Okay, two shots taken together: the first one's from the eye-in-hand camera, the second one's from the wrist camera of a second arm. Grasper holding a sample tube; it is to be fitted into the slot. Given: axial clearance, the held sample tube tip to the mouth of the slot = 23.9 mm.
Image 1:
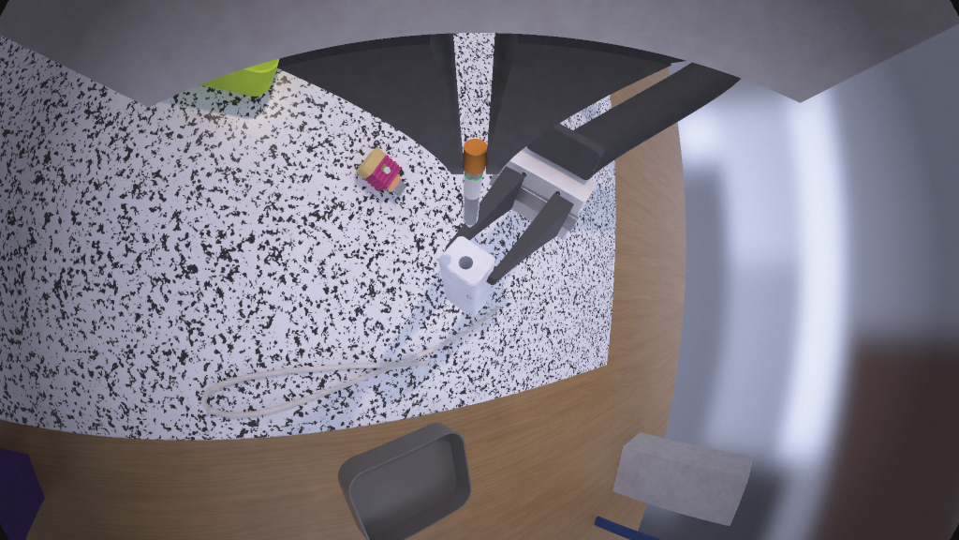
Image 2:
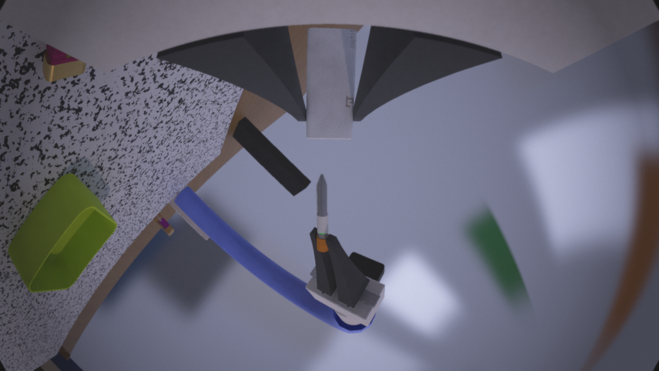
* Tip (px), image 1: (469, 225)
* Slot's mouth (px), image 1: (465, 262)
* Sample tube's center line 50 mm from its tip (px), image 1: (474, 164)
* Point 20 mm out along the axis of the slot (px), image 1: (465, 247)
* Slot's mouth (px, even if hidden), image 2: (329, 134)
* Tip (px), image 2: (321, 173)
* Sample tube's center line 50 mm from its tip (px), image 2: (322, 236)
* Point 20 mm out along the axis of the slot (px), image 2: (328, 163)
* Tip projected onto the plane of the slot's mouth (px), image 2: (322, 138)
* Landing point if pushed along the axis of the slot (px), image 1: (469, 246)
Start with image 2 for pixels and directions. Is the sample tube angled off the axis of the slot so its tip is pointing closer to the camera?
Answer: No
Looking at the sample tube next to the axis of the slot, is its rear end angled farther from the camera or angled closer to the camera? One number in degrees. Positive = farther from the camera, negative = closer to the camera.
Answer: -2
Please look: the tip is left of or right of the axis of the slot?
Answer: Left
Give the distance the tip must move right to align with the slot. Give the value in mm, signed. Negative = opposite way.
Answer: 4
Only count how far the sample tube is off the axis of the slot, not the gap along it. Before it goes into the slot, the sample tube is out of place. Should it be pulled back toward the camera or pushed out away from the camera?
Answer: Pushed out
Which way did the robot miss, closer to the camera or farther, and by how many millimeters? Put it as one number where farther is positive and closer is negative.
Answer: -11 mm
